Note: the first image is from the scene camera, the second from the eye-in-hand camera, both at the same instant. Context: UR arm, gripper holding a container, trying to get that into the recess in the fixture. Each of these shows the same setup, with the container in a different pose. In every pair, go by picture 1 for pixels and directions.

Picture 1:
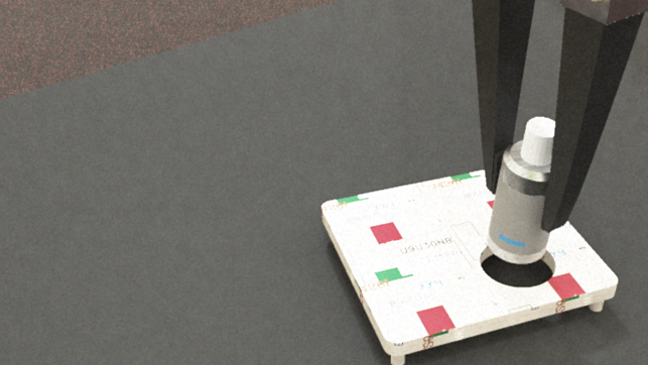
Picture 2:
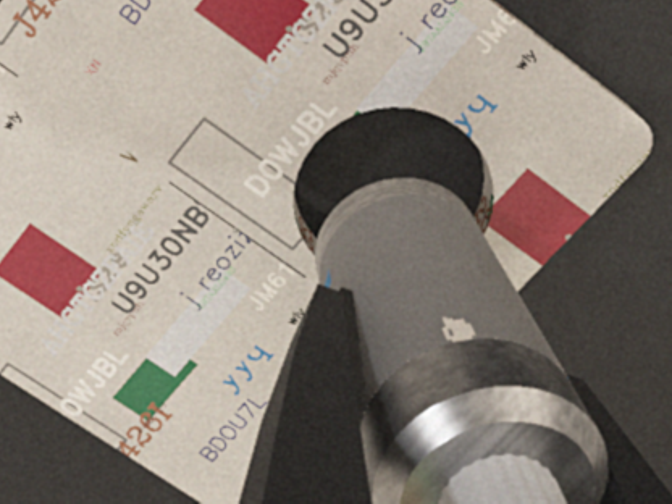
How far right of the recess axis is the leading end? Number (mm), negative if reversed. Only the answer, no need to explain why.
-1.5

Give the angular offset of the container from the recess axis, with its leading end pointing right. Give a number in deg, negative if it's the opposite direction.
-5

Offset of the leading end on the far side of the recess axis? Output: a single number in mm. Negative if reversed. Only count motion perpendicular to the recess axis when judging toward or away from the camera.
-1.6
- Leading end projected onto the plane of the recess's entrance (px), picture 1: (513, 264)

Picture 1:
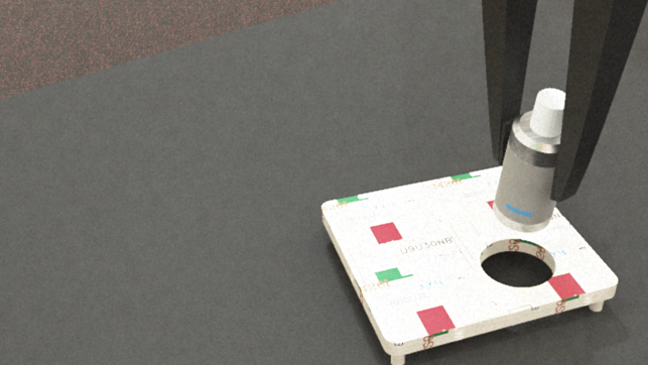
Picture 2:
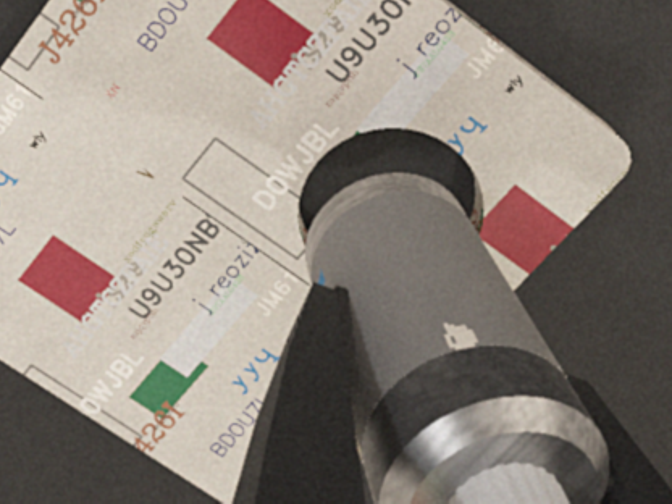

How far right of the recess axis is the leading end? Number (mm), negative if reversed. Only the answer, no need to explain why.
-0.9

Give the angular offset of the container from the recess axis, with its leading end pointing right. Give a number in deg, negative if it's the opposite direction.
-6

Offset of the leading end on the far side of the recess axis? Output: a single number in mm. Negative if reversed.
6.6
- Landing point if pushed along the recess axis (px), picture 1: (516, 251)

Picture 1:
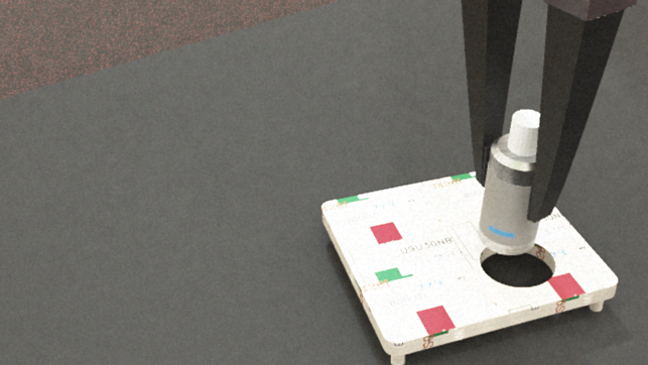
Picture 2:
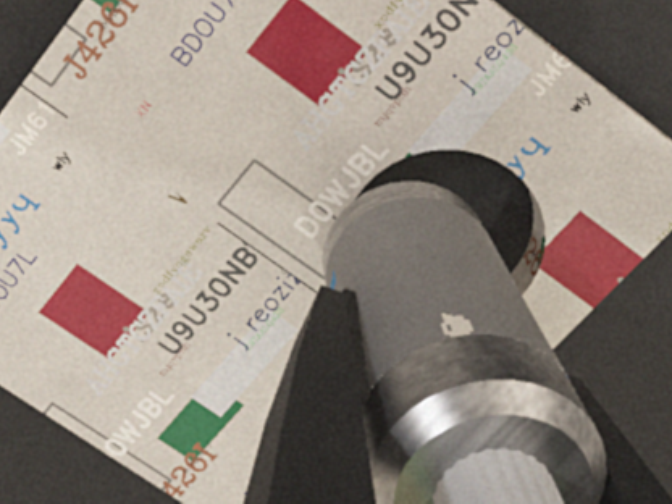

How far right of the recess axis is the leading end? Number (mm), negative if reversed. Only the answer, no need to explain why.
-5.5

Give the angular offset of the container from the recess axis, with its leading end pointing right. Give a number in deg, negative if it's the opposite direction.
-3

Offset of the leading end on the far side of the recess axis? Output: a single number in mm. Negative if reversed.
5.0
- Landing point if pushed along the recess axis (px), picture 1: (504, 252)

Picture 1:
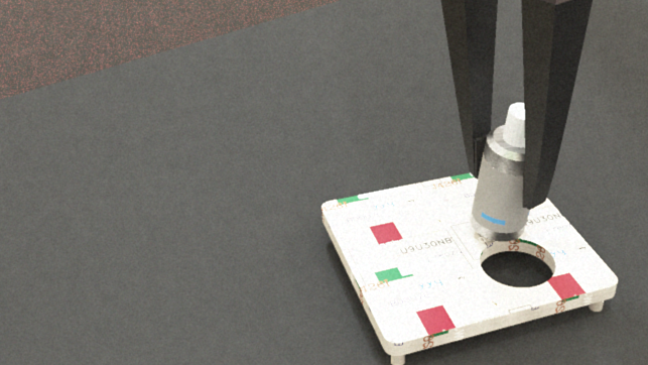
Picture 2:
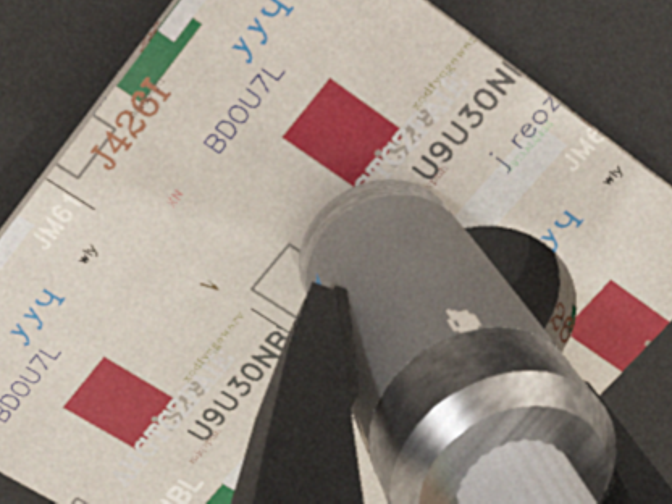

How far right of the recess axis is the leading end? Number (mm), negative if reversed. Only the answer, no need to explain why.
-9.8

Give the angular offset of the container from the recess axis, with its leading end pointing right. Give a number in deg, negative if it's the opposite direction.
-6

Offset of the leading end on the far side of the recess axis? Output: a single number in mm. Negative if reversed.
18.0
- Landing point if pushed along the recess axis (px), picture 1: (496, 230)
